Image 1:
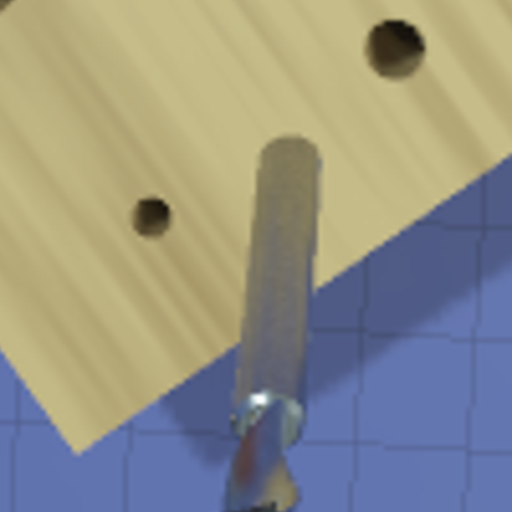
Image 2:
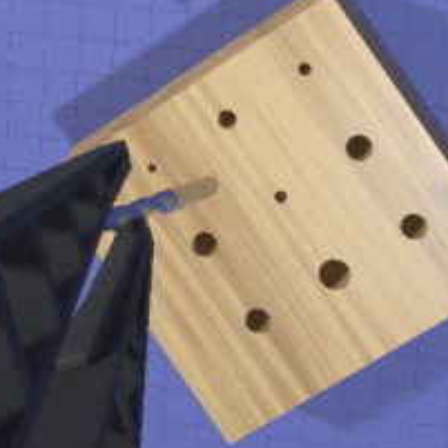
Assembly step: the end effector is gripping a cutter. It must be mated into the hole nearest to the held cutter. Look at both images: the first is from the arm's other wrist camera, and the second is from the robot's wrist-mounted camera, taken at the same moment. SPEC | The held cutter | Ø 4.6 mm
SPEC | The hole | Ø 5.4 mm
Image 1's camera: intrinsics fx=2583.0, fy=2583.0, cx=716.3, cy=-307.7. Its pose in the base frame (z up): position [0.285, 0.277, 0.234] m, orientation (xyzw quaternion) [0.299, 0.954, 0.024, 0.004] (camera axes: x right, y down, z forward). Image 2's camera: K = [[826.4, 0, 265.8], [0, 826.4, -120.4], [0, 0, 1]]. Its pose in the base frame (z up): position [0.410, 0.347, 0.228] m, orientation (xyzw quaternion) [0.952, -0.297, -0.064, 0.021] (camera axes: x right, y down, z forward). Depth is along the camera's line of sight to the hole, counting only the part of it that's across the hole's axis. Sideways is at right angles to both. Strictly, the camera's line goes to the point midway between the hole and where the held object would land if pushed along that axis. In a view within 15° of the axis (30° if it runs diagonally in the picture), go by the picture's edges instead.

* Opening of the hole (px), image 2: [227, 119]
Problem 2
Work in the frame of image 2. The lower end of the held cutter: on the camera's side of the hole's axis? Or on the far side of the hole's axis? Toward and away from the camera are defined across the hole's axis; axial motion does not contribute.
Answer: Camera's side
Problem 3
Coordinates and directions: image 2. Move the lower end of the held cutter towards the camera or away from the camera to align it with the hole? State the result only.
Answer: Away
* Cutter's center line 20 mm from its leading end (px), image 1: [277, 320]
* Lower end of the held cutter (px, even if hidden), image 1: [290, 158]
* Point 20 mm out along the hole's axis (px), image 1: [364, 95]
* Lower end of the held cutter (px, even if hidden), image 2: [209, 186]
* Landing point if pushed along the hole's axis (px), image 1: [364, 51]
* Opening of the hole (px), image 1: [393, 50]
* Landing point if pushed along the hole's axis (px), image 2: [236, 119]
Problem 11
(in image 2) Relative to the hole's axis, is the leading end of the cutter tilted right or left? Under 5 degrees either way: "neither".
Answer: Right
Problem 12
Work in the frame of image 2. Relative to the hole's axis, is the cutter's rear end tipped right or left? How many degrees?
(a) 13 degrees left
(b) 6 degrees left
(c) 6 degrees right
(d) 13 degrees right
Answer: a
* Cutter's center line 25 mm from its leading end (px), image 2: [176, 198]
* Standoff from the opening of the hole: 42.2 mm
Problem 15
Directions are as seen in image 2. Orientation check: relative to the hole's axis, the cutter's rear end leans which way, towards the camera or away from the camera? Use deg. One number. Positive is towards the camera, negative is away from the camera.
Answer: 16
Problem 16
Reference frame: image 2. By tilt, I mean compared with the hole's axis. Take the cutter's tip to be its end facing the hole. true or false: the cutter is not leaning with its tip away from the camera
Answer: false
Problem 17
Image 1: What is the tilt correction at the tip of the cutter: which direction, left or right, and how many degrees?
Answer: Right, 6°
